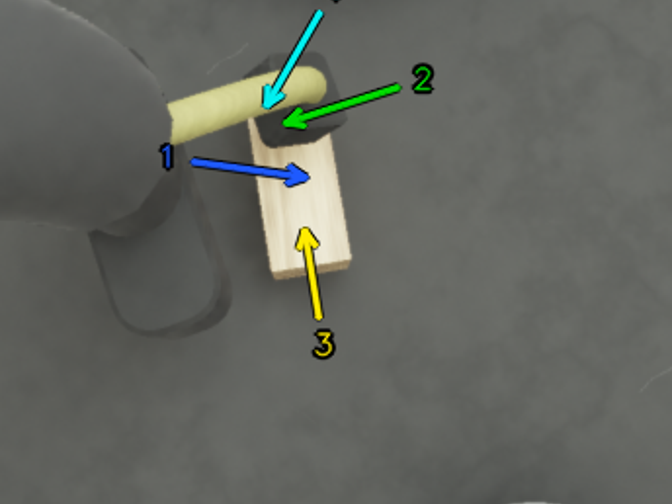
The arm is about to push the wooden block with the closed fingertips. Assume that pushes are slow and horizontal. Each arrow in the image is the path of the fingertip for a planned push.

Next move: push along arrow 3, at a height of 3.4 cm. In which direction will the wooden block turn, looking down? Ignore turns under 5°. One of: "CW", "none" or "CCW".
none
